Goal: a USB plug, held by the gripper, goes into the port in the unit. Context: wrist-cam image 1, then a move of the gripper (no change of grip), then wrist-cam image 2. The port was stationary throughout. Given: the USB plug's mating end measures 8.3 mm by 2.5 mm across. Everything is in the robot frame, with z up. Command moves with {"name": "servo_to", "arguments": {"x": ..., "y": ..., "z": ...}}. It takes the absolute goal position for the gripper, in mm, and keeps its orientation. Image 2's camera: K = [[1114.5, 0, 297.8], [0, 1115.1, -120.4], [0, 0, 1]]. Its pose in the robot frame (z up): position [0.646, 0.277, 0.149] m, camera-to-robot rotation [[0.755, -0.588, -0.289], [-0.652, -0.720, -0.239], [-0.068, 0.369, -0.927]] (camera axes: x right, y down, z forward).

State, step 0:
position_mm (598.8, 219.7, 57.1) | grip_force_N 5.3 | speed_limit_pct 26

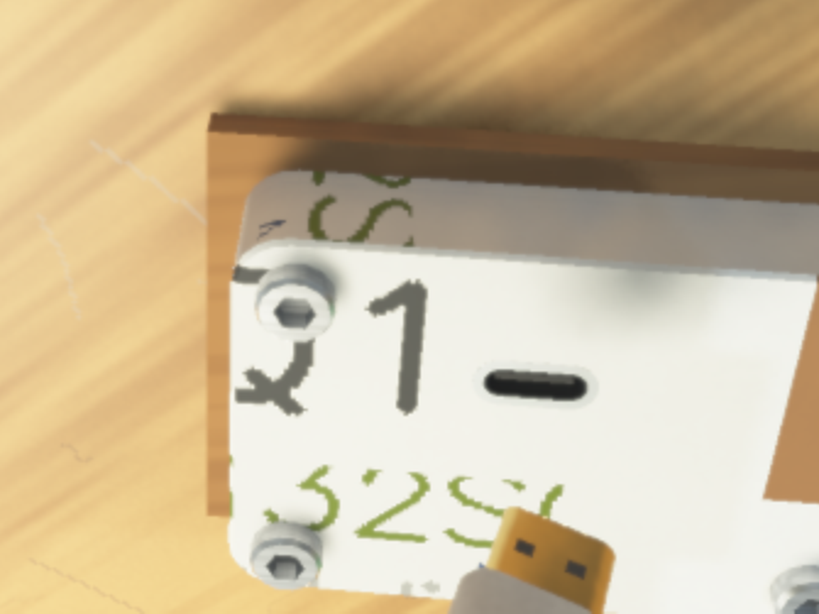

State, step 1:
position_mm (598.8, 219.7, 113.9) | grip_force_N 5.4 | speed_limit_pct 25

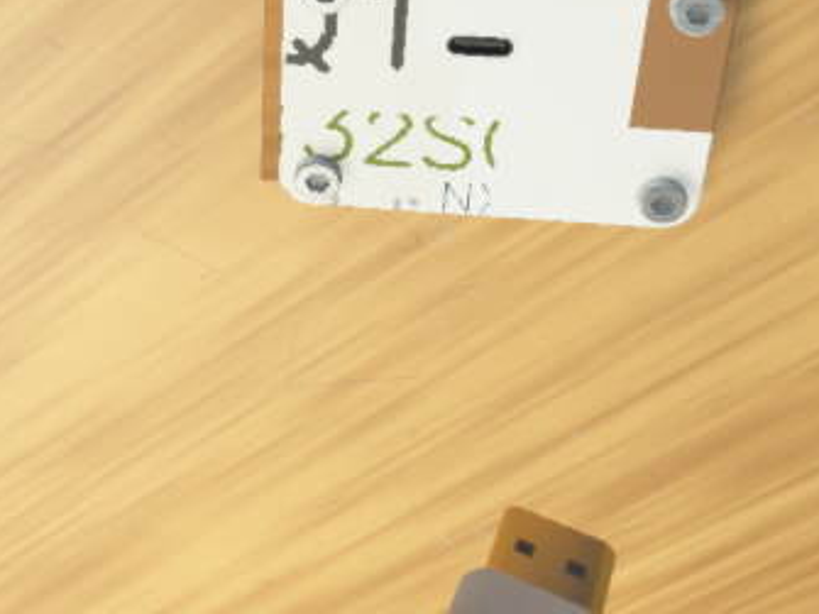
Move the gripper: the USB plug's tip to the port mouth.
{"name": "servo_to", "arguments": {"x": 598.8, "y": 219.7, "z": 43.3}}
